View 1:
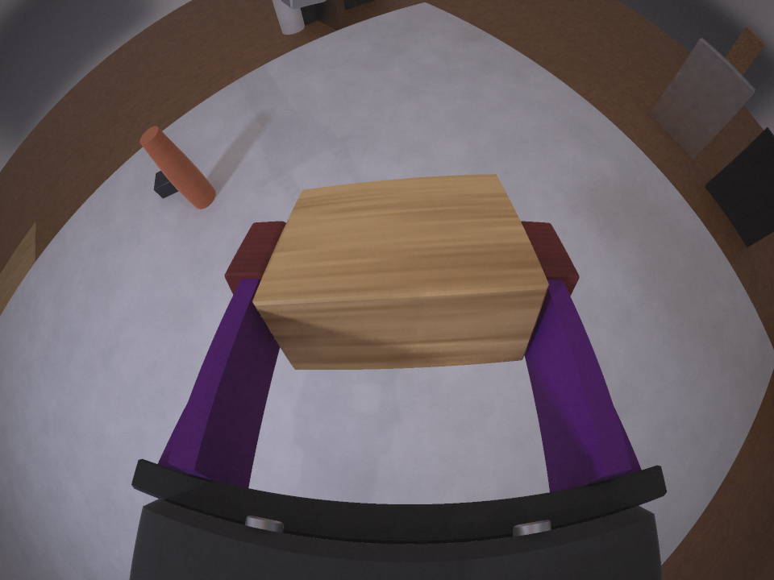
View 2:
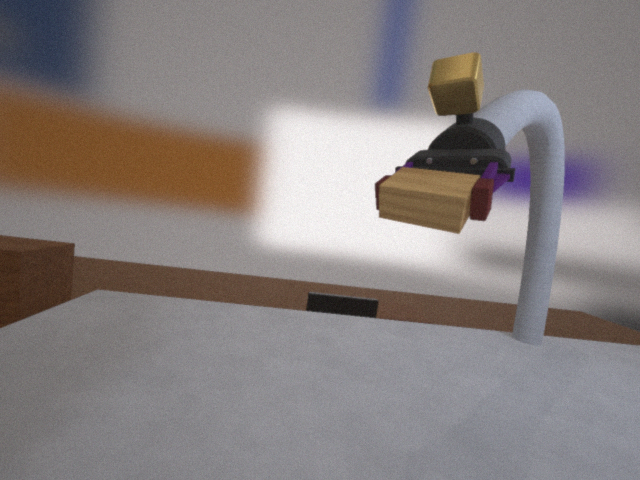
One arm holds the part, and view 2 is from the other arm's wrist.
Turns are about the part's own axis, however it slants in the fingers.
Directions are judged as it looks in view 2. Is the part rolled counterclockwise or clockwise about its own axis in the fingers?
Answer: Clockwise
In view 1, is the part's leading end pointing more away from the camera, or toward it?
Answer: Away
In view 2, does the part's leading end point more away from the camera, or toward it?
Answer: Toward
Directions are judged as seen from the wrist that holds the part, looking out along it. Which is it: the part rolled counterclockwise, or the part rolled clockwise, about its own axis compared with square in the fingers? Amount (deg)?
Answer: Counterclockwise, 5 deg
